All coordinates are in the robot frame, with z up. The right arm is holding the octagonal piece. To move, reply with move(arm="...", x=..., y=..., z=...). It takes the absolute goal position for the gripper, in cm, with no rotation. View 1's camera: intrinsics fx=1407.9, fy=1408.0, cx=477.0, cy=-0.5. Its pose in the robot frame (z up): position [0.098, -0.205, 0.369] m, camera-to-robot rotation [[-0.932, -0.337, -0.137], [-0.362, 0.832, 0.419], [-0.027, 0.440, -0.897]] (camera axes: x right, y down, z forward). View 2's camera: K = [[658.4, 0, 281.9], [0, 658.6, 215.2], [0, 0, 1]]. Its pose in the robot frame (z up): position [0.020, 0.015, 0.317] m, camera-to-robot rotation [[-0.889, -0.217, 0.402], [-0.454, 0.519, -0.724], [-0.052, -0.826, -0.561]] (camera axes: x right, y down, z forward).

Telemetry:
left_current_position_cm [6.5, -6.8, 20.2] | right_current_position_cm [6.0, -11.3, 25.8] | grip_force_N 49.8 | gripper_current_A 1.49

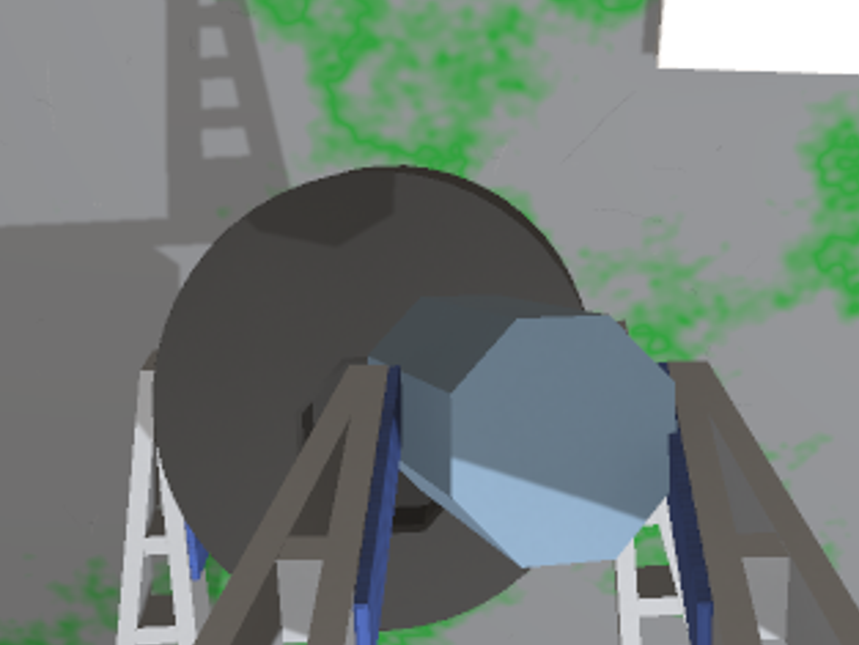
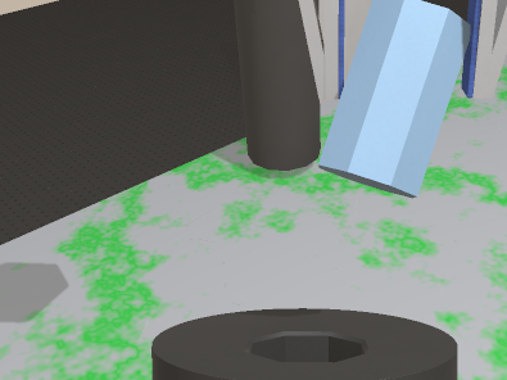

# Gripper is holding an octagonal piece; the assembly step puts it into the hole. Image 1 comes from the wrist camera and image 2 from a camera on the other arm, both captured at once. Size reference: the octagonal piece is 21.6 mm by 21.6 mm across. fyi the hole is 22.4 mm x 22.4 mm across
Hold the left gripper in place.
move(arm="left", x=6.5, y=-6.8, z=20.2)

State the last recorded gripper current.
1.49 A

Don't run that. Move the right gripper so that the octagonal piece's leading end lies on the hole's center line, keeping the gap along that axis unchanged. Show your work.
Now at [6.0, -11.3, 25.8]
Move by [0.7, 1.5, 0.7]
x: 6.0 + 0.7 = 6.7
y: -11.3 + 1.5 = -9.8
z: 25.8 + 0.7 = 26.5
=> move(arm="right", x=6.7, y=-9.8, z=26.5)
